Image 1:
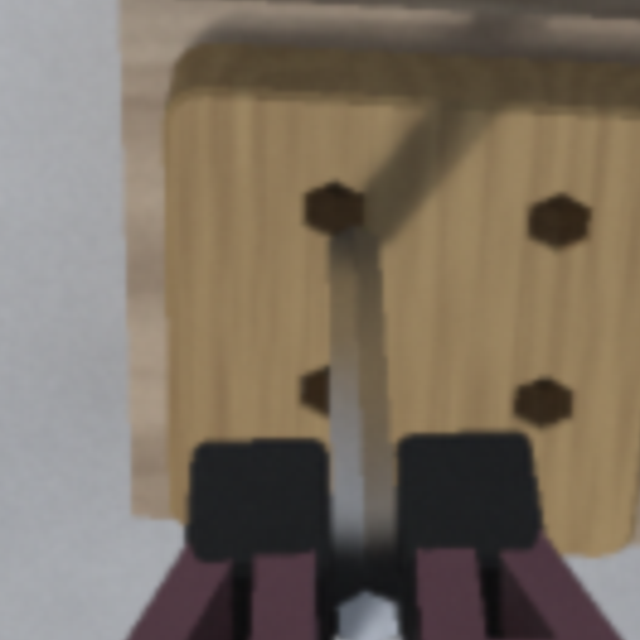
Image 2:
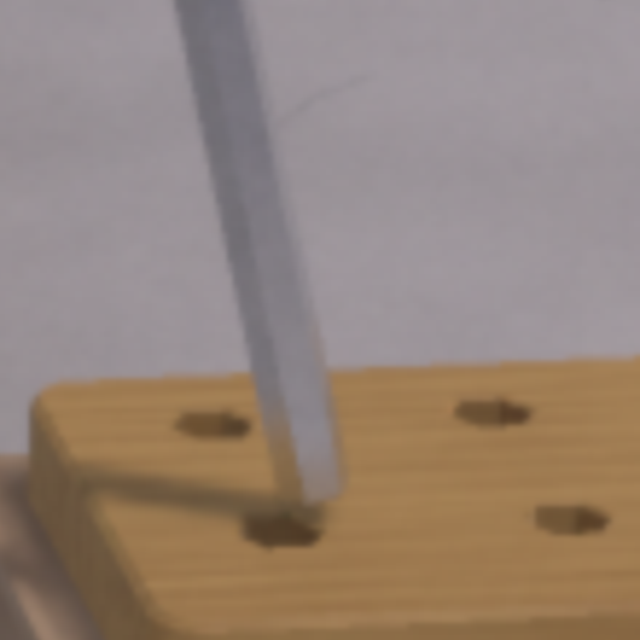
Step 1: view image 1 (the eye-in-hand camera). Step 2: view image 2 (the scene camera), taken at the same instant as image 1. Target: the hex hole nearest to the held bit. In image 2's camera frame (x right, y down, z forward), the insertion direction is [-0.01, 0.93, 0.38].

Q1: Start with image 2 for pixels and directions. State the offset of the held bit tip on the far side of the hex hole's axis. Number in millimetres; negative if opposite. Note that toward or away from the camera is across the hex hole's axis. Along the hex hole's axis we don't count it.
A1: 2
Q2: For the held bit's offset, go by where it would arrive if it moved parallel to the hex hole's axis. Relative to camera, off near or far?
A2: Far
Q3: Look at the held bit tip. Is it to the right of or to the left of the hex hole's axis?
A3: Right
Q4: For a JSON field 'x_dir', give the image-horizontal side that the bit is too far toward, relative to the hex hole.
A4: right
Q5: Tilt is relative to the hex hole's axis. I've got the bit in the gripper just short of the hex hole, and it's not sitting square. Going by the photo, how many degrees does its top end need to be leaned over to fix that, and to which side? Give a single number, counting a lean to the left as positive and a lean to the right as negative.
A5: -14°
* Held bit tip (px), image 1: [354, 251]
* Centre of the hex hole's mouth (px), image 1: [335, 210]
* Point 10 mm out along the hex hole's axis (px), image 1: [326, 296]
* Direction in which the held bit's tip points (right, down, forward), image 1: [-0.01, -0.44, 0.90]
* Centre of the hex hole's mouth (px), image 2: [279, 530]
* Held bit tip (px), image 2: [315, 493]
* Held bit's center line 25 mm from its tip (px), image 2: [228, 73]
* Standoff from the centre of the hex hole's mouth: 1 mm
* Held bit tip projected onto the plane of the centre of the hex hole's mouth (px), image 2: [313, 518]
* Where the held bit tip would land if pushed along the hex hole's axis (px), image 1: [355, 239]
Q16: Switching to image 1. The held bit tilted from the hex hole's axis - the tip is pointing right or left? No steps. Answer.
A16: Left
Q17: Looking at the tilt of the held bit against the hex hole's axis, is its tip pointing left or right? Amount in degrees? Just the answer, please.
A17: Left, 3 degrees
